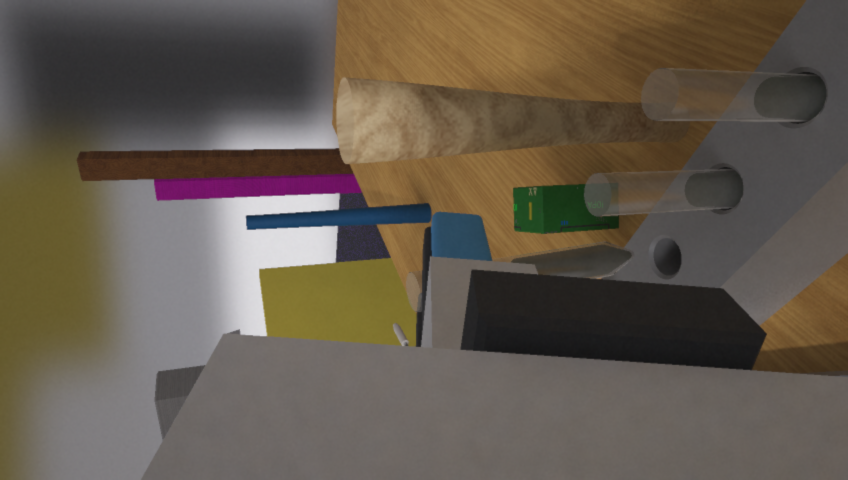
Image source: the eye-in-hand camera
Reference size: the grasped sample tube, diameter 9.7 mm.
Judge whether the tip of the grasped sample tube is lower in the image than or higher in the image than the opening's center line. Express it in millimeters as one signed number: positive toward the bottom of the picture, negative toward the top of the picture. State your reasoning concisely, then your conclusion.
Tip at (631, 254), opening at (664, 257)
Gap along the axis ≈ 8.1 mm
Pushed straight in, it lands at (654, 252)
Its miss has a component of 5.7 px toward the top of the picture
Scale that way ≈ 3.5 px/mm
Offset = 5.7 / 3.5 = 1.6 mm
So: -1.6
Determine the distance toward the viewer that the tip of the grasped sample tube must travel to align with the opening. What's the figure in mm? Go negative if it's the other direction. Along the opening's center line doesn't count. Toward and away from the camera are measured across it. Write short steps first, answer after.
Tip at (631, 254), opening at (664, 257)
Gap along the axis ≈ 8.1 mm
Pushed straight in, it lands at (654, 252)
Its miss has a component of 9.5 px away from the viewer
Scale that way ≈ 2.55 px/mm
Offset = 9.5 / 2.55 = 3.7 mm
So: 3.7
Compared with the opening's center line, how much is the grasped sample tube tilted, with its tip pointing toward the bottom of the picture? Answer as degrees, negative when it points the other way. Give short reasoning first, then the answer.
Tip at (631, 254)
50 mm back along its center line: (474, 281)
If it were straight, that would be at (470, 269)
The difference has a component of 12.4 px toward the bottom of the picture
At about 3.96 px/mm, that's 12.4 / 3.96 = 3.1 mm
Its rear end leans asin(3.1 / 50) = 4° that way, so its tip points toward the top of the picture
So: -4
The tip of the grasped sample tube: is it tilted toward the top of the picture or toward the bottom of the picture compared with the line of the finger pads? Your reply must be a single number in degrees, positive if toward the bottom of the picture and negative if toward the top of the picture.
-2
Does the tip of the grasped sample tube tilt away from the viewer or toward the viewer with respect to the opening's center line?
Away
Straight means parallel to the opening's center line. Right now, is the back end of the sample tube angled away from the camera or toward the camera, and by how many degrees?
Toward the camera, 2 degrees
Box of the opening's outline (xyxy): [650, 238, 678, 275]
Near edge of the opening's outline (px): (678, 255)
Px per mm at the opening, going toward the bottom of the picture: 3.5
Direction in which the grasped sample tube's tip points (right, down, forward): [0.92, -0.13, 0.36]
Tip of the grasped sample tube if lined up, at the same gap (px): (641, 259)
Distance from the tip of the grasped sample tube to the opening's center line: 4.1 mm
